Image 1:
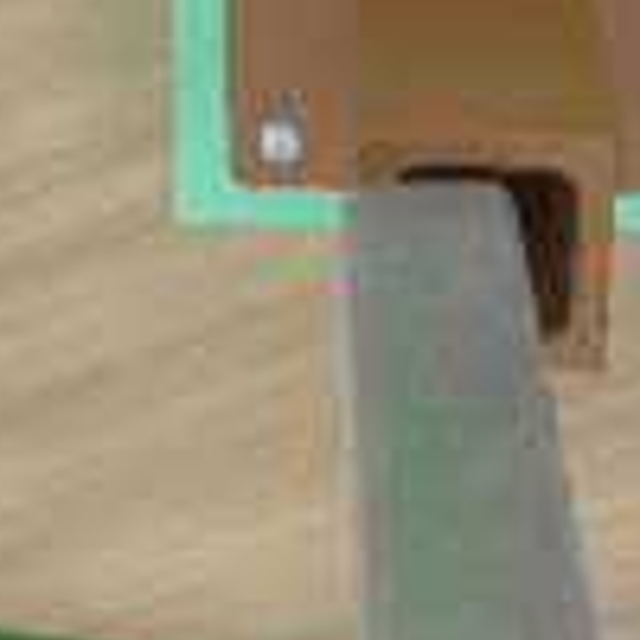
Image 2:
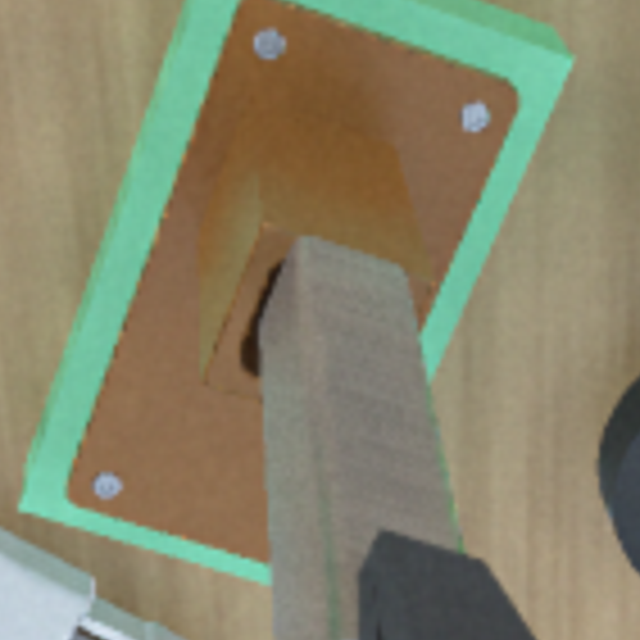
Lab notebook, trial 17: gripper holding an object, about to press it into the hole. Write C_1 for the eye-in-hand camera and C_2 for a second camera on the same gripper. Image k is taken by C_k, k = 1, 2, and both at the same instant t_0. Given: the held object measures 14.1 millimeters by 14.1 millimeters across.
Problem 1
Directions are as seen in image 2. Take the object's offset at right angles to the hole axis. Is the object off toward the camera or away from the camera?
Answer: toward the camera

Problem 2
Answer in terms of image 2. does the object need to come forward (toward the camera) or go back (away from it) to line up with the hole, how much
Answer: back, 4.0 mm

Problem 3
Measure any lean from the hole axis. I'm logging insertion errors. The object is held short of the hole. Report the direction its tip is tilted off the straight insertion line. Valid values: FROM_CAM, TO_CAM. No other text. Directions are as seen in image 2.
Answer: TO_CAM

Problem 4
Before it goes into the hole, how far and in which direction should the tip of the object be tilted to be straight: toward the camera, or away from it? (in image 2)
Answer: 2° away from the camera

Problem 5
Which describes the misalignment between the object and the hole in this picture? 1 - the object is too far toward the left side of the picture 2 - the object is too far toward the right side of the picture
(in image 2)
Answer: 2

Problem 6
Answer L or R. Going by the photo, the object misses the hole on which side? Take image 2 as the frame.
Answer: R

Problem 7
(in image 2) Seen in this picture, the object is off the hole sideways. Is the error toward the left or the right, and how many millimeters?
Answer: Toward the right, 2.4 mm
